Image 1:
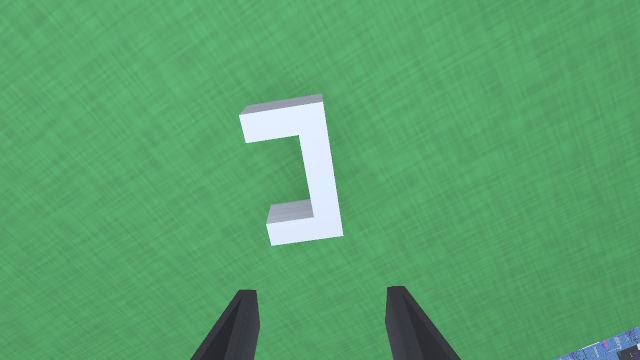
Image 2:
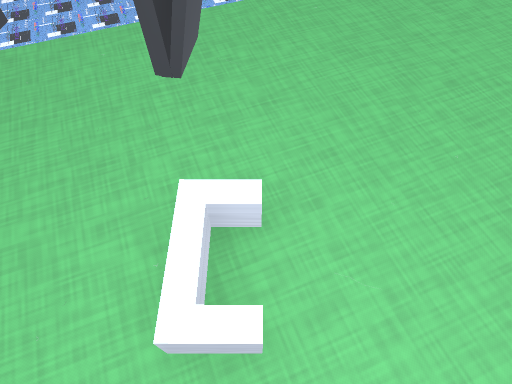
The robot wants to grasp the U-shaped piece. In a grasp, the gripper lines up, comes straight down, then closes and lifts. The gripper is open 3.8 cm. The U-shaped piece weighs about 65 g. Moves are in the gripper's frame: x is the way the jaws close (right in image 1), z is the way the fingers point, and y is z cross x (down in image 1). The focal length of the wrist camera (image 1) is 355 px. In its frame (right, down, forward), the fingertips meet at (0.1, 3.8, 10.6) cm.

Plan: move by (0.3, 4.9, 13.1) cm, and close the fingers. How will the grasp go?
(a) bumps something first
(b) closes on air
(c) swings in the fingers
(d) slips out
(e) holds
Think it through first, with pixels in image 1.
Open fingertips: (298, 225) and (352, 224)
Their height above the table: 1.6 cm
Way in: a finger hits the U-shaped piece at (297, 241).
Answer: a

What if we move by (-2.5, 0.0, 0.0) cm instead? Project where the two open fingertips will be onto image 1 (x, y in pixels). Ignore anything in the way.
(175, 309) and (303, 306)

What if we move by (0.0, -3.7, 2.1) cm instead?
(258, 166) and (379, 164)
